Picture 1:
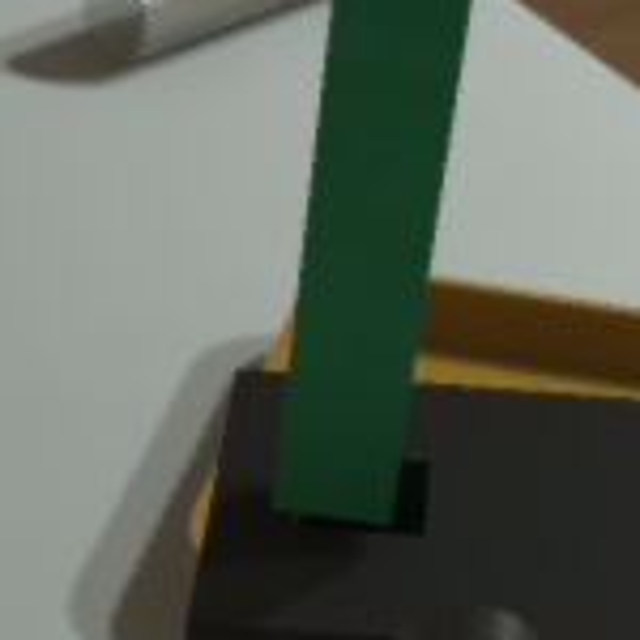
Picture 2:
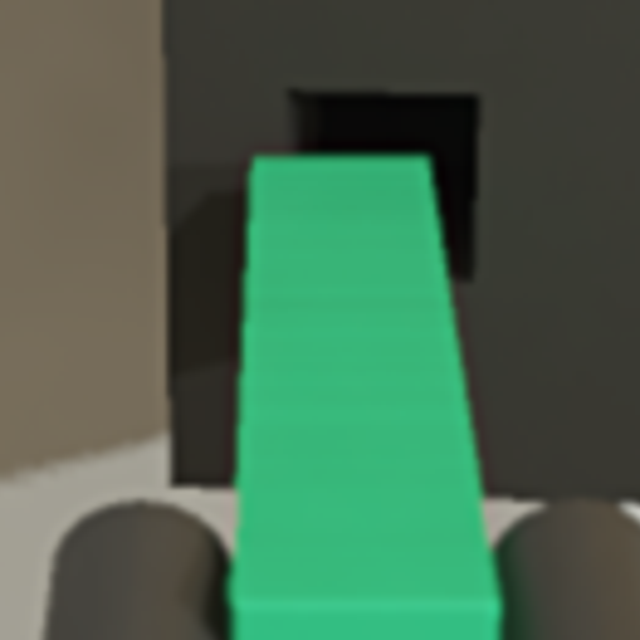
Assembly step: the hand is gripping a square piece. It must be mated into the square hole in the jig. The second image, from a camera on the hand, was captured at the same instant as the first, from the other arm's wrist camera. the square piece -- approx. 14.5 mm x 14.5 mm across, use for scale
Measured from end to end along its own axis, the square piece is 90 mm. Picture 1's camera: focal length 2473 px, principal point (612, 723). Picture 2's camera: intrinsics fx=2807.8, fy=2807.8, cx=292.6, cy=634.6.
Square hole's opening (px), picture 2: (381, 187)
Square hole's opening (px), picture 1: (361, 493)
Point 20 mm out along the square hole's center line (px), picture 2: (365, 257)
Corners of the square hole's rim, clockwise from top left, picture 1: (302, 452), (430, 461), (424, 536), (290, 527)
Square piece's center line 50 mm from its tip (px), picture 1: (385, 118)
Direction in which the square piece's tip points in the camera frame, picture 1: [-0.18, 0.75, 0.63]
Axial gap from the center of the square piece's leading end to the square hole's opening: 3.8 mm
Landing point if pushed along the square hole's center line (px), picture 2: (342, 228)
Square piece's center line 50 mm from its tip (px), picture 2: (350, 457)
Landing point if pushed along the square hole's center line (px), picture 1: (333, 509)
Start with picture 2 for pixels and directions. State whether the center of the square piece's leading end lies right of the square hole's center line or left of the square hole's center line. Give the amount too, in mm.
Left, 2.4 mm
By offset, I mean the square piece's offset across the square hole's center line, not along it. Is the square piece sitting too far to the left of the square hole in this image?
Yes
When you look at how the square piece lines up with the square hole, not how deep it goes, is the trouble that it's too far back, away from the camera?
Yes
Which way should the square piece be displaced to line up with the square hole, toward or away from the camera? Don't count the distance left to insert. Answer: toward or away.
toward
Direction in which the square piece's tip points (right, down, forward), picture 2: [0.00, -0.42, 0.91]
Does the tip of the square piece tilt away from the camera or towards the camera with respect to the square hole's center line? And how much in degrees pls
Away, 1 degree
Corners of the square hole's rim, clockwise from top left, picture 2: (285, 88), (481, 94), (474, 283), (284, 276)
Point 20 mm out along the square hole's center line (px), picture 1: (366, 358)
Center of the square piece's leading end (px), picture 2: (339, 242)
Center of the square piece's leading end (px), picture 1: (334, 484)
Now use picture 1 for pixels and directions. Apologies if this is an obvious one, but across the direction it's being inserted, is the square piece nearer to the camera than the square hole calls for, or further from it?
nearer
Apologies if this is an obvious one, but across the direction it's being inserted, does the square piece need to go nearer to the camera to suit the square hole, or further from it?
further
